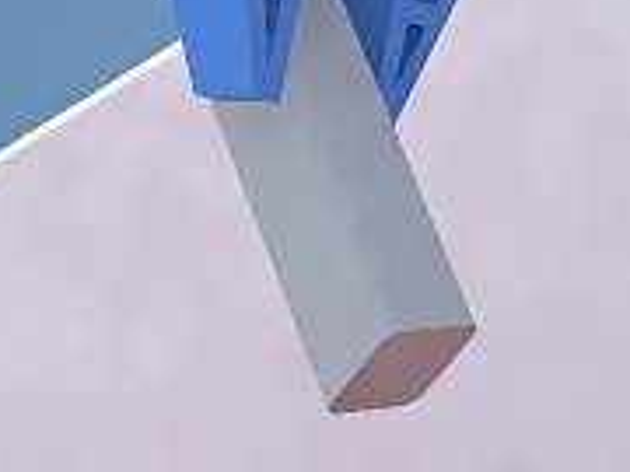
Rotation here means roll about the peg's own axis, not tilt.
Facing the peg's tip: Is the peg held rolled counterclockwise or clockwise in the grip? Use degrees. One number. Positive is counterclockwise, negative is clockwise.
+19

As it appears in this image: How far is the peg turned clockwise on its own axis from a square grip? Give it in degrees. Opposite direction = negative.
-19

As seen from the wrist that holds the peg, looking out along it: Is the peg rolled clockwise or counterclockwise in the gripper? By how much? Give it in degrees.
19 deg clockwise
